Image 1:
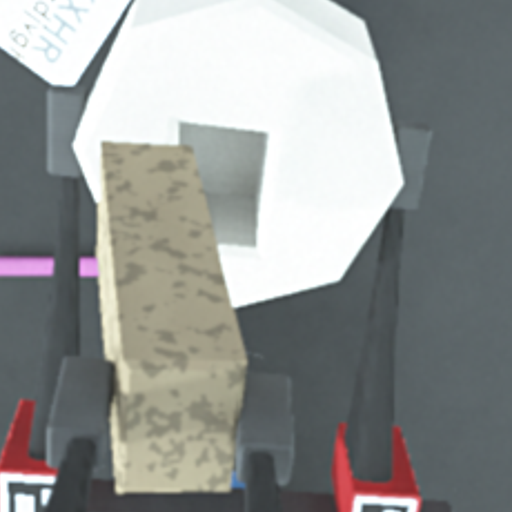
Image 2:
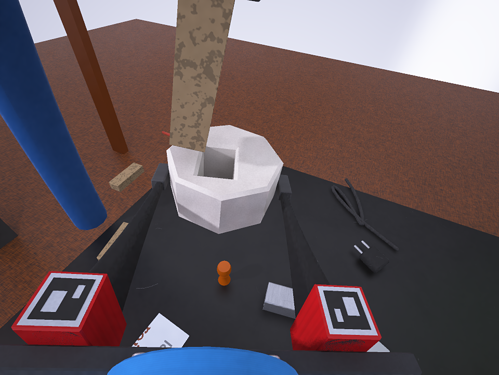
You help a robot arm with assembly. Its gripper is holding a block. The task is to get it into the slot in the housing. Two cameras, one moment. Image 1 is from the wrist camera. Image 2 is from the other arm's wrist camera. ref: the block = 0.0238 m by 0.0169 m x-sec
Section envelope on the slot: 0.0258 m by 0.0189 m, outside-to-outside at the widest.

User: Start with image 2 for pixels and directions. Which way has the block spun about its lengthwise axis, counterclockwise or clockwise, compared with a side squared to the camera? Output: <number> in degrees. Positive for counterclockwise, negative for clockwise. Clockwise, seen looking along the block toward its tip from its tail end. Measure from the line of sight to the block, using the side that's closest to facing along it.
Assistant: -5

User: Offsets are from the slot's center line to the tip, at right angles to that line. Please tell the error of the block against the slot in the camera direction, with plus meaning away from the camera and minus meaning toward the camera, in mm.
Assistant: +3.7 mm

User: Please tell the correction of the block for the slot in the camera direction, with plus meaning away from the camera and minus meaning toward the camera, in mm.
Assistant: -3.7 mm

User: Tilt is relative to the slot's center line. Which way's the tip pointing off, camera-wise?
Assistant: Away from the camera.

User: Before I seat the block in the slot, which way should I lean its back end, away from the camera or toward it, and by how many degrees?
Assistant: Away from the camera, by 3 degrees.

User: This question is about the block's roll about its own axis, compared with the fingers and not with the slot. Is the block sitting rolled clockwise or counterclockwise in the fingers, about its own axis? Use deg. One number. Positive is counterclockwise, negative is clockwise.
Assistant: 0

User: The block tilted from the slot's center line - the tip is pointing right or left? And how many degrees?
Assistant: Left, 8°

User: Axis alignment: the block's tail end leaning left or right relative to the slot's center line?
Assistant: Right

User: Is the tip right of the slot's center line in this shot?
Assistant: No

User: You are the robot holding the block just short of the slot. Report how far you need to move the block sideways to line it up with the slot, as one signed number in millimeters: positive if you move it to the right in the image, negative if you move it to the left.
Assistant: +14.2 mm
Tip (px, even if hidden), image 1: (143, 199)
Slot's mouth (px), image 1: (218, 190)
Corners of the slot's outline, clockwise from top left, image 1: (176, 123), (272, 135), (257, 252), (168, 243)
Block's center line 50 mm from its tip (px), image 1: (166, 345)
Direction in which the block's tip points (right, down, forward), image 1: [-0.19, -0.63, 0.75]
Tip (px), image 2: (191, 135)
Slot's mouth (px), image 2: (218, 159)
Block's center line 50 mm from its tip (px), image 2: (205, 27)
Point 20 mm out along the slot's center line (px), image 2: (220, 127)
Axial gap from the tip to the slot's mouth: 12.4 mm
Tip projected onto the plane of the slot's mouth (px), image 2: (191, 154)
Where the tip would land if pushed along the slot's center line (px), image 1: (147, 173)

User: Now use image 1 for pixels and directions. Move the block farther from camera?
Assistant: Yes

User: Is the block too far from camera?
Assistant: No
